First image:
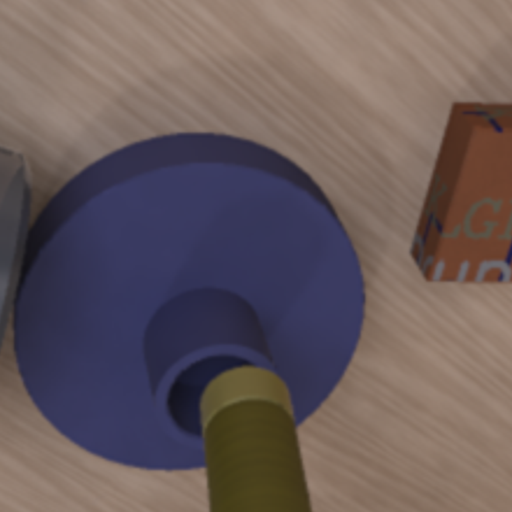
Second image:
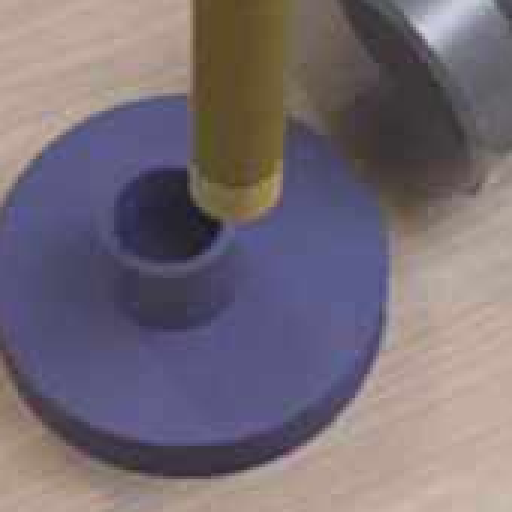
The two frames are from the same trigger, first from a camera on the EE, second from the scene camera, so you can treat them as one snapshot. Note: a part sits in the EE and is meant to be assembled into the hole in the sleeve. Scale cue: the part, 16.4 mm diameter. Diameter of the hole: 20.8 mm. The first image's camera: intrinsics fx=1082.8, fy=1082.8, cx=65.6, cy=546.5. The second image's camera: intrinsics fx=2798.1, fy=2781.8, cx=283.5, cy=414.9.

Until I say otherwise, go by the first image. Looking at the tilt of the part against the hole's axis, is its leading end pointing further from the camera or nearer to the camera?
Further

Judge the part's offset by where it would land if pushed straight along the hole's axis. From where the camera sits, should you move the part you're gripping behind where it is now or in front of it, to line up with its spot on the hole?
Behind

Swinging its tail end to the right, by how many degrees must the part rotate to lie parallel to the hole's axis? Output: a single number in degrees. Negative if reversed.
5

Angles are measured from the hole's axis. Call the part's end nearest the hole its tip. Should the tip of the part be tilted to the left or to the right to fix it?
The tip should be tilted to the left.

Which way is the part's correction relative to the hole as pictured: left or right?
Left

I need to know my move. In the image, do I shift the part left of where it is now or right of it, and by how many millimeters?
Left of it, 5 mm
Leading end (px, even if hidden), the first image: x=244, y=401
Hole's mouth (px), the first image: x=217, y=399
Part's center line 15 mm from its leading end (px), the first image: x=251, y=450
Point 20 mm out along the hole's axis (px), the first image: x=233, y=458
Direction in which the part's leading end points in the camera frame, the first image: [0.04, -0.68, 0.73]
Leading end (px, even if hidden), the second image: x=235, y=186
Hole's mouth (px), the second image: x=167, y=213
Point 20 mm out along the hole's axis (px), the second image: x=163, y=159
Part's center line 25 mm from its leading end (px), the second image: x=238, y=102
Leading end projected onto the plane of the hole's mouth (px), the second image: x=237, y=245
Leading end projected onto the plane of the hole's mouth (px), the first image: x=225, y=338

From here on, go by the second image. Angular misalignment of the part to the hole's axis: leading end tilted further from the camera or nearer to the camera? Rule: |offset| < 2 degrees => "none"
Nearer

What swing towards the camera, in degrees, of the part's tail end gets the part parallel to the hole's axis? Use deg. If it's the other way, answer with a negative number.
5
